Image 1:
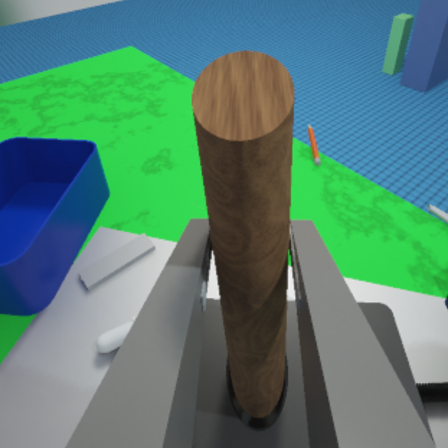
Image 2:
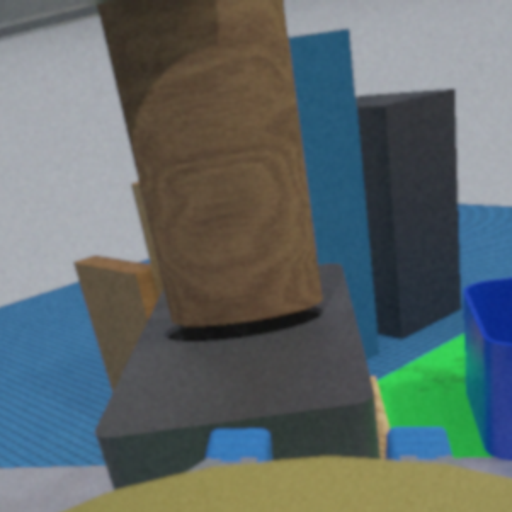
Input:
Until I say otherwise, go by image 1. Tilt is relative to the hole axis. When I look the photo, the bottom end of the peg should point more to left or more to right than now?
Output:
left
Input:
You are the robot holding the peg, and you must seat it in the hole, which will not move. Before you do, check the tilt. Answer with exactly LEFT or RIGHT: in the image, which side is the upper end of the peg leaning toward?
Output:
LEFT
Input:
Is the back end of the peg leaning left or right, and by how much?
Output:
Left, 2°
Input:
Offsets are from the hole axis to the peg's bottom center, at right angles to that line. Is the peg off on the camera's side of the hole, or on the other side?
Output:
the other side
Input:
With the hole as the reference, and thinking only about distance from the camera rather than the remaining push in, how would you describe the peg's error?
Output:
Further from the camera than the target
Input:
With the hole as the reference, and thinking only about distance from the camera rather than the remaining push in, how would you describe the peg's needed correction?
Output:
Closer to the camera
